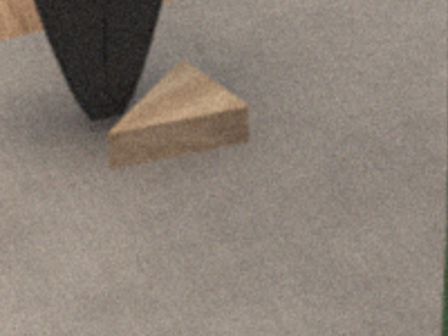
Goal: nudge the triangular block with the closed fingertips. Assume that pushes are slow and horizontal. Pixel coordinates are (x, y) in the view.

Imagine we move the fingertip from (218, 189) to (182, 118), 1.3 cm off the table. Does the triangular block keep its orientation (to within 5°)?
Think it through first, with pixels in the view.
In the view, it goes mostly up.
The center of mass is at (180, 117).
The push's line passes through the center of mass.
Pushing up, through the center of mass, slides it with almost no turn.
Answer: Yes
